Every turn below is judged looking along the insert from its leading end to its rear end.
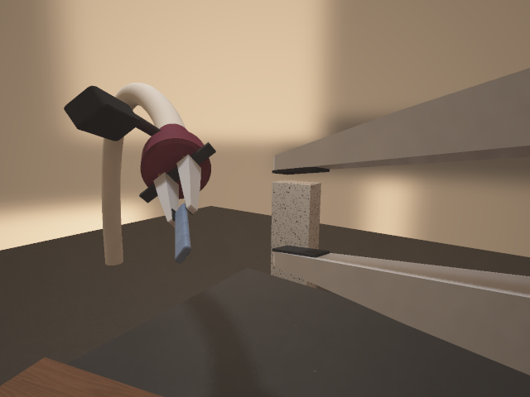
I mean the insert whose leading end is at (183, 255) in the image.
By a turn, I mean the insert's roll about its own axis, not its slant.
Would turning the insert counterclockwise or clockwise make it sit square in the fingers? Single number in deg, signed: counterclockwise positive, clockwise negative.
-16
